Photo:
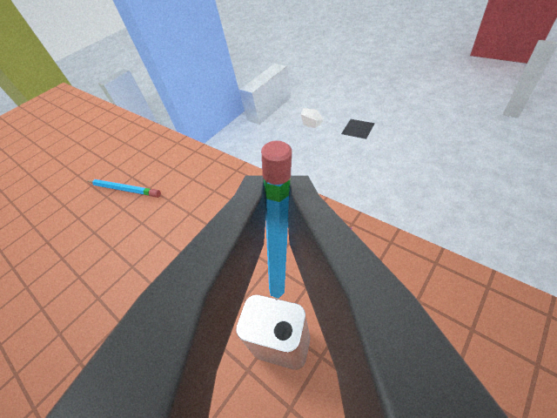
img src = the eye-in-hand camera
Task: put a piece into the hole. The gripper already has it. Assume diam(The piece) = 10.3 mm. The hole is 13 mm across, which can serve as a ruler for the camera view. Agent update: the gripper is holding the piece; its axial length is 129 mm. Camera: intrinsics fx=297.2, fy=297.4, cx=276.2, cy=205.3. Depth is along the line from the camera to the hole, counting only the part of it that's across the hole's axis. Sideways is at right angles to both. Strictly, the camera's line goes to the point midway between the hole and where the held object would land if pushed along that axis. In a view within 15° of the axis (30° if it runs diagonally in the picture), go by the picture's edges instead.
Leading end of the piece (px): [276, 299]
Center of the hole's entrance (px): [283, 330]
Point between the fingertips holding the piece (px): [276, 199]
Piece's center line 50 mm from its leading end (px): [276, 263]
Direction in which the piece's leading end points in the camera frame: [0.00, 0.63, 0.78]
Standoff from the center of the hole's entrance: 25 mm
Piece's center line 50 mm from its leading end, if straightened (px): [262, 262]
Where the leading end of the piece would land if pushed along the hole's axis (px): [281, 313]

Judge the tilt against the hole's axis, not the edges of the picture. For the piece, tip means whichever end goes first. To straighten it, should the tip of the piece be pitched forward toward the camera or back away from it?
The tip should be pitched forward toward the camera.

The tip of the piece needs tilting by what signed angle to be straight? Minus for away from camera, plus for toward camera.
+4.1°

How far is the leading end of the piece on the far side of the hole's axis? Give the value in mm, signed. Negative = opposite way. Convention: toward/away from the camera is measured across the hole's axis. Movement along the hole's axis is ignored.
11

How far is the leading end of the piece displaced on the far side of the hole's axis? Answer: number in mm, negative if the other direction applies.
11

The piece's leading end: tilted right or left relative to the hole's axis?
Left

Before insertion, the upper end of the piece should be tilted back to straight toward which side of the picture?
Left
